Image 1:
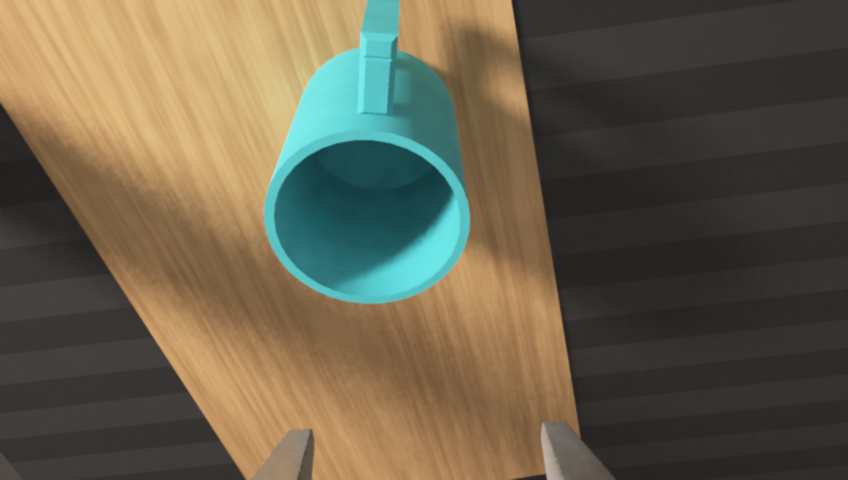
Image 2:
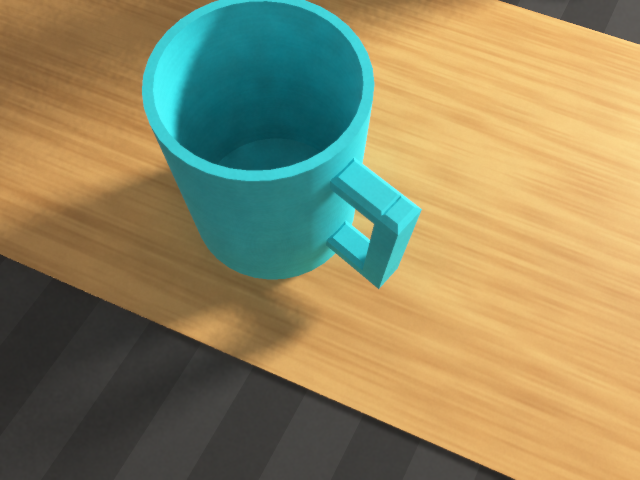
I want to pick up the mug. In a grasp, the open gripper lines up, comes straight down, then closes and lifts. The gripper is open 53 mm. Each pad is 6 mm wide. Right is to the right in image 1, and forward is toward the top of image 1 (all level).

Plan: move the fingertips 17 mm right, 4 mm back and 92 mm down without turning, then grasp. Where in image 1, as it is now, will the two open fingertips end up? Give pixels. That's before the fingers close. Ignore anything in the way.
(395, 231) and (543, 227)

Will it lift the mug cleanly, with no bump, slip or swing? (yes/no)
no
